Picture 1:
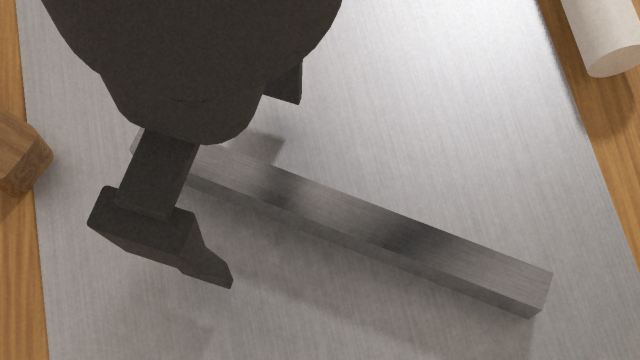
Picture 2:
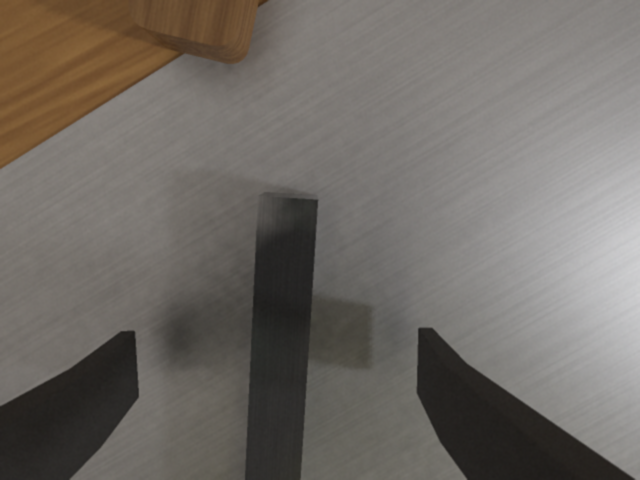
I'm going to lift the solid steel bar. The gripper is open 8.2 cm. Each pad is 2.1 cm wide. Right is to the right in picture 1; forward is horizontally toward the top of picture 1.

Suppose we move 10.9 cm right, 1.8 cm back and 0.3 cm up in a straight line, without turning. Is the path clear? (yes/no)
yes
